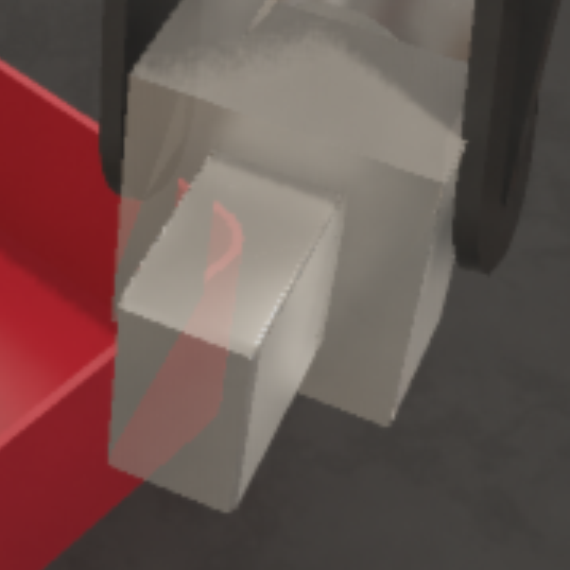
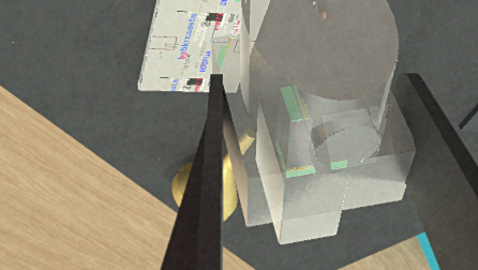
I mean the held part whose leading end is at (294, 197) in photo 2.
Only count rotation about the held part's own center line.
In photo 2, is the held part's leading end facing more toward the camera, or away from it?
Away
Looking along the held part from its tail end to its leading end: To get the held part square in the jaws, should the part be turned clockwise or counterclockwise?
Clockwise
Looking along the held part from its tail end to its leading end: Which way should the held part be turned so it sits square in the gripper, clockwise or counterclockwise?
Clockwise
